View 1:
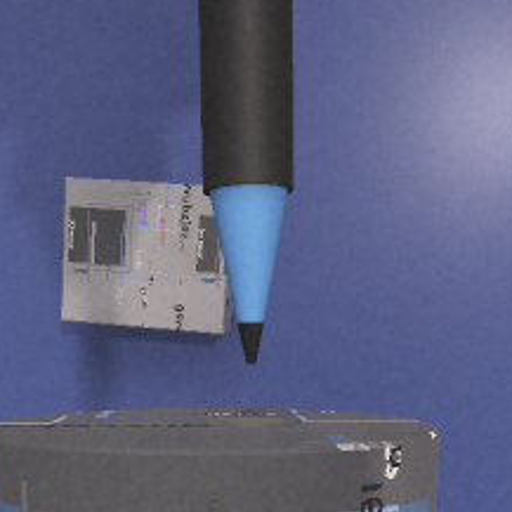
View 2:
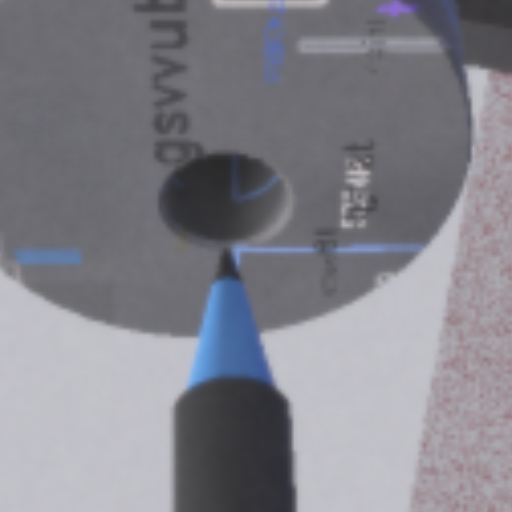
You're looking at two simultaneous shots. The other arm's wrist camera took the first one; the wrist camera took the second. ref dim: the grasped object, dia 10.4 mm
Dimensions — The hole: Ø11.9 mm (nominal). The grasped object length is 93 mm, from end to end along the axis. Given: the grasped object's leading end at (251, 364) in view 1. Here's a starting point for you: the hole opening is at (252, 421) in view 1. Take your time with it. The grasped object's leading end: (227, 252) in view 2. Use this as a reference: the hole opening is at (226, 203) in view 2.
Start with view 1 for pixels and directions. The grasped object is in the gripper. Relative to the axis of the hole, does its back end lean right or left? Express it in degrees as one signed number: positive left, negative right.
1
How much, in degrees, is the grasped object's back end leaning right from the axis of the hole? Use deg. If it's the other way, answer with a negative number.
-1
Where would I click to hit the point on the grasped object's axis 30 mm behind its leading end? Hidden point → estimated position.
(246, 93)
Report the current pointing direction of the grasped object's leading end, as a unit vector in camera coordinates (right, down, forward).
[0.02, 0.99, 0.14]
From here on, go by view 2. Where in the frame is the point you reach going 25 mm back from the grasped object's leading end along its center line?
(233, 464)
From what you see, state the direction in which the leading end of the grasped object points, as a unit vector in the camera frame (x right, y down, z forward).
[-0.02, -0.82, 0.57]
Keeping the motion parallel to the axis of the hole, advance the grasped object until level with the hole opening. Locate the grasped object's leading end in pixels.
(226, 202)
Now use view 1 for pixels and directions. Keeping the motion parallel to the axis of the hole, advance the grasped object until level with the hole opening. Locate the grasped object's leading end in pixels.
(251, 421)
